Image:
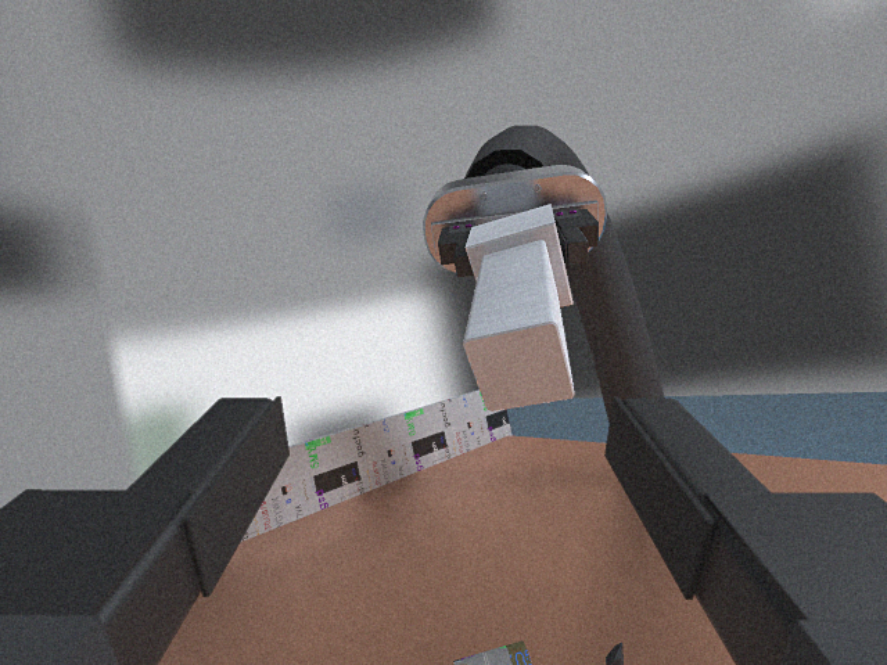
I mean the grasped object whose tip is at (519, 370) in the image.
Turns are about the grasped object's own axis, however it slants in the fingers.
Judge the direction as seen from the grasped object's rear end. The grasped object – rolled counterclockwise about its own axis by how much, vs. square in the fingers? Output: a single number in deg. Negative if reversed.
-10
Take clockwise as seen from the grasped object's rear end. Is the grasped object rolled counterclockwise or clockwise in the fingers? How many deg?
10 degrees clockwise
